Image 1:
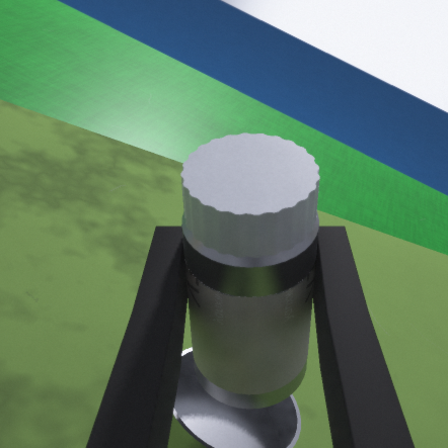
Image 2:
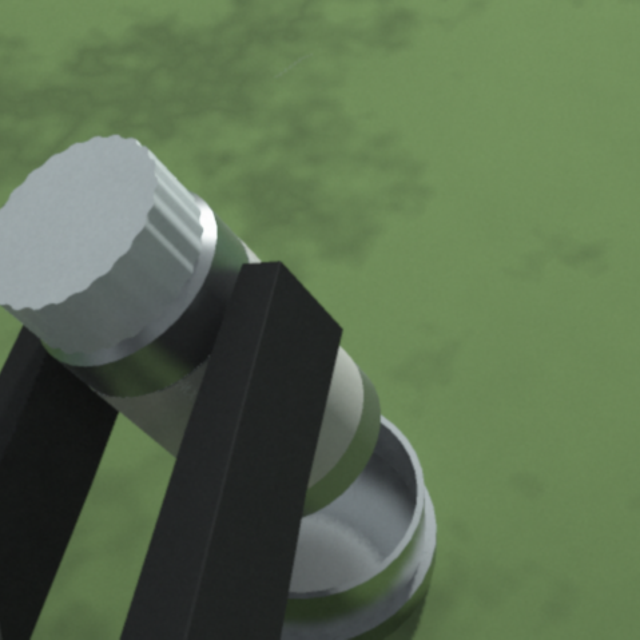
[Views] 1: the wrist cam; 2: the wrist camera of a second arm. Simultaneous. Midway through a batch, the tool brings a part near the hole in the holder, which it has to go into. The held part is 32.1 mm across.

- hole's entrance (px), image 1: [234, 398]
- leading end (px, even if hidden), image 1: [250, 364]
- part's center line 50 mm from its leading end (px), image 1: [250, 233]
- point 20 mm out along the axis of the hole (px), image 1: [261, 349]
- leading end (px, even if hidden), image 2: [304, 443]
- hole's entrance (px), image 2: [305, 491]
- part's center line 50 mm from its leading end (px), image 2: [142, 289]
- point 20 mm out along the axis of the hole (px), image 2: [296, 427]
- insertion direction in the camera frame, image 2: [0.02, 0.67, 0.74]
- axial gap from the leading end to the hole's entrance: 12 mm
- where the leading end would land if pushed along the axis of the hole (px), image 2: [309, 481]
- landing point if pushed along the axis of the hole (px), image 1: [234, 392]
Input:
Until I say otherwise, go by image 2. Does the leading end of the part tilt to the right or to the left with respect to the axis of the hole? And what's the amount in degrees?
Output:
right, 25 degrees
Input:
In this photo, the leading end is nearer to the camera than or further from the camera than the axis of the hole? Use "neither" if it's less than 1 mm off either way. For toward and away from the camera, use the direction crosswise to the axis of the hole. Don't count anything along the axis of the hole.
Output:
further
